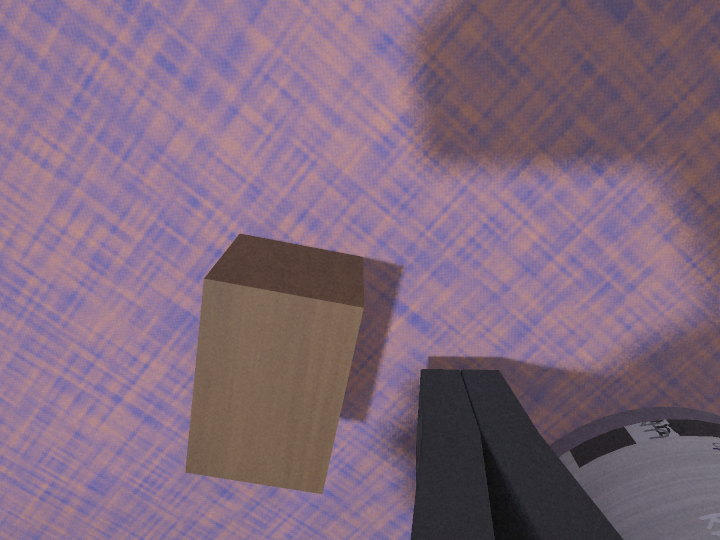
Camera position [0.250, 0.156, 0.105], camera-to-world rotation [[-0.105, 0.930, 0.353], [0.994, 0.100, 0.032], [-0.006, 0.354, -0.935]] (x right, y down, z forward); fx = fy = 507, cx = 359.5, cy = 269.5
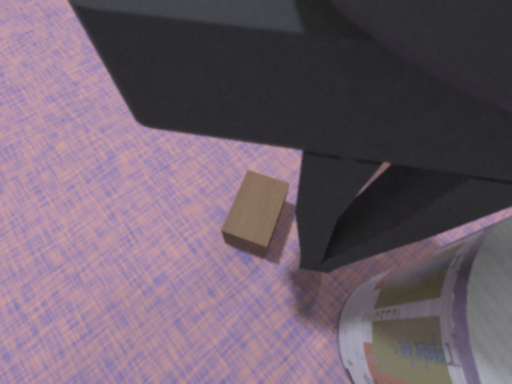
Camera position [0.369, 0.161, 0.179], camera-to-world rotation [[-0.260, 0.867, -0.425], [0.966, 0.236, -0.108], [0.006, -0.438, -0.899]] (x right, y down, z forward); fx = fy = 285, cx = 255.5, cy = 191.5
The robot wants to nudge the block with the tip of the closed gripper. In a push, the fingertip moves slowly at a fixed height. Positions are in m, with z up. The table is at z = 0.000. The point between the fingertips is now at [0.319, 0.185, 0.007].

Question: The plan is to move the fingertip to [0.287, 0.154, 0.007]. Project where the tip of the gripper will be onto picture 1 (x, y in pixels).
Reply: [334, 265]

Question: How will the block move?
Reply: It slides, and turns counterclockwise by about 30° (seen from above).
